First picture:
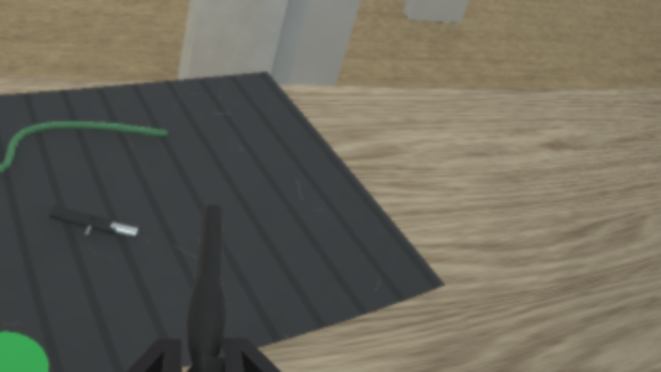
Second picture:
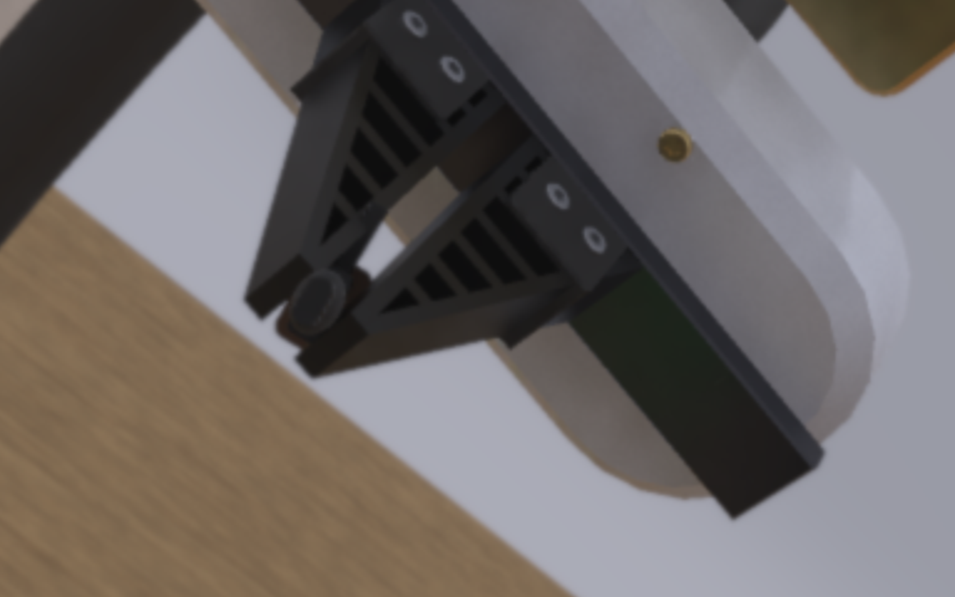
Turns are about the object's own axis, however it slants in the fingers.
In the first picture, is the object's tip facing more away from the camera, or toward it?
Away
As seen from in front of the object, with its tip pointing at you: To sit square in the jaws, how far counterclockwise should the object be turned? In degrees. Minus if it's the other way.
-18
